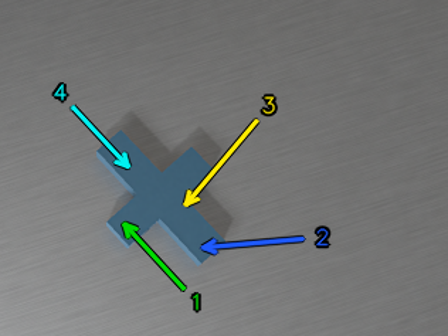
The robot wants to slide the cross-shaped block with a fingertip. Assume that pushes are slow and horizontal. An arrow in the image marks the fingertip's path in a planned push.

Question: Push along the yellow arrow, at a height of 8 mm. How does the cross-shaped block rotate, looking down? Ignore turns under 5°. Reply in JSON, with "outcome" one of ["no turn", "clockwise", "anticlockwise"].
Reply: {"outcome": "clockwise"}
